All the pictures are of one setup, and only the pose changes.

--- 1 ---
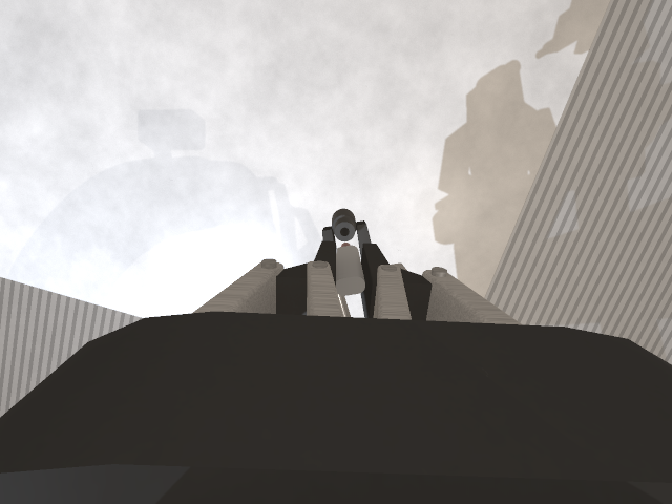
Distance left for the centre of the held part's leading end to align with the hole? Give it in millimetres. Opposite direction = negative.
-0.2

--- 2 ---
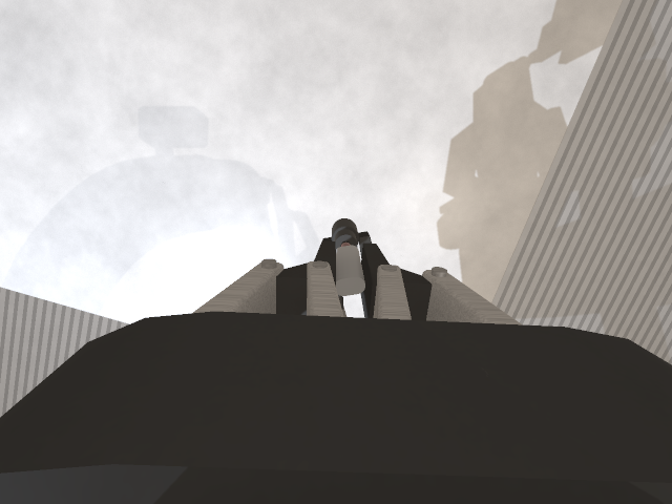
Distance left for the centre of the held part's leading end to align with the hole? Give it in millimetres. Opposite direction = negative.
0.0

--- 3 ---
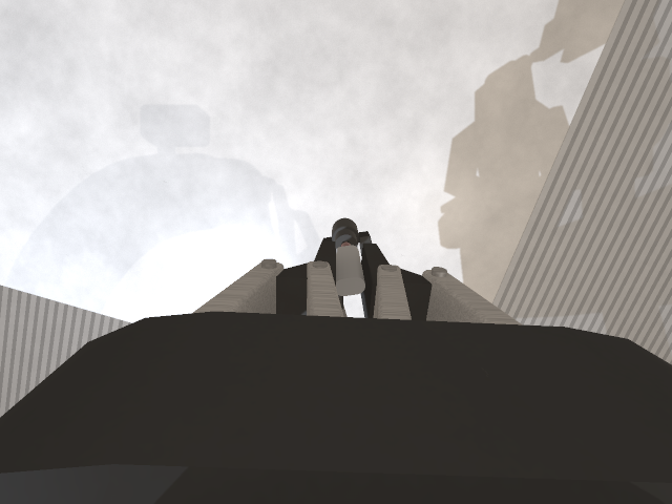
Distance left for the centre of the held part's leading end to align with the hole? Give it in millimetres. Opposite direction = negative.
0.0
